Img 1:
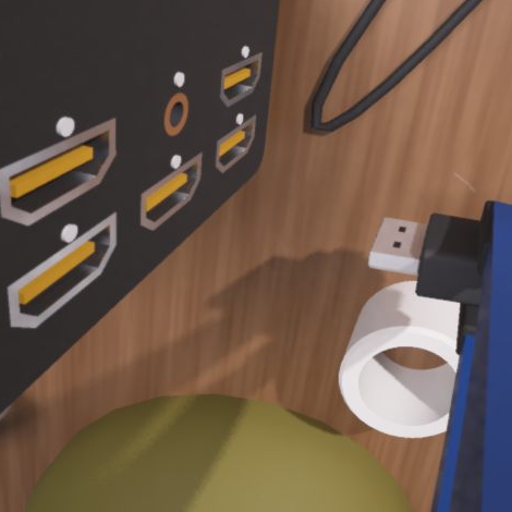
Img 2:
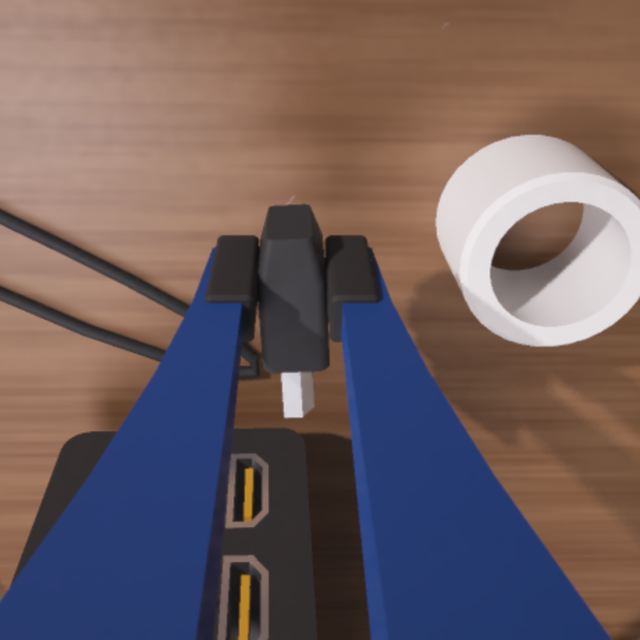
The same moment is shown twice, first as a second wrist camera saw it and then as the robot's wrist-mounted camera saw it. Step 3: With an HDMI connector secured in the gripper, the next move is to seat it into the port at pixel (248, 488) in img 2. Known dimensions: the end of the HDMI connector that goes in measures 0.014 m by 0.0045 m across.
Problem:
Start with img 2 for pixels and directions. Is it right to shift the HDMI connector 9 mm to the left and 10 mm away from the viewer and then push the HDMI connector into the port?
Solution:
Not yet. Swing the HDMI connector's back end 3.0° to the right, pivoting on its tip. Then make that move, and slide it straight in.
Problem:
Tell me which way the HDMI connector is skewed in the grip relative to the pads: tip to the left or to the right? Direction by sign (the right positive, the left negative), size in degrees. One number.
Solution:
3.0
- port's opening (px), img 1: x=236, y=144
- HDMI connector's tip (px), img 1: x=375, y=243
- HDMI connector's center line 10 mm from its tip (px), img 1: x=428, y=252
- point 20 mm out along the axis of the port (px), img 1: x=339, y=167
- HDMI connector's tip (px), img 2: x=299, y=387
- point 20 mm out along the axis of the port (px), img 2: x=246, y=400
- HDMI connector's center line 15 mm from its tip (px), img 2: x=294, y=306
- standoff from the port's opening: 31 mm
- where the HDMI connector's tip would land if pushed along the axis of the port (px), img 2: x=298, y=533
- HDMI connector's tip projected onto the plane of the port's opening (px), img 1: x=209, y=207
